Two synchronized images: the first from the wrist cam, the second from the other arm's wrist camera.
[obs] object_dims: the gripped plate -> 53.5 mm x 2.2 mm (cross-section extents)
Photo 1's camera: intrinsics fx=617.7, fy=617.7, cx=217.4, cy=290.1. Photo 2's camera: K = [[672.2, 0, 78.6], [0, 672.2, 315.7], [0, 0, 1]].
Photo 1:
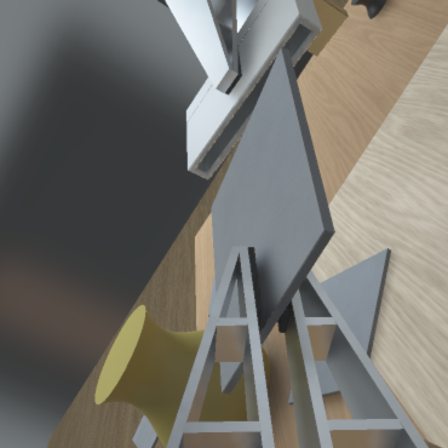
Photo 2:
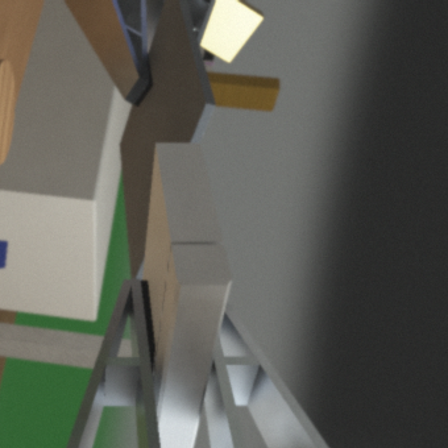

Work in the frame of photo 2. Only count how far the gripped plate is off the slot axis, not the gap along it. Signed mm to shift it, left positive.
3 mm
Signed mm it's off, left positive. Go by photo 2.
-3 mm
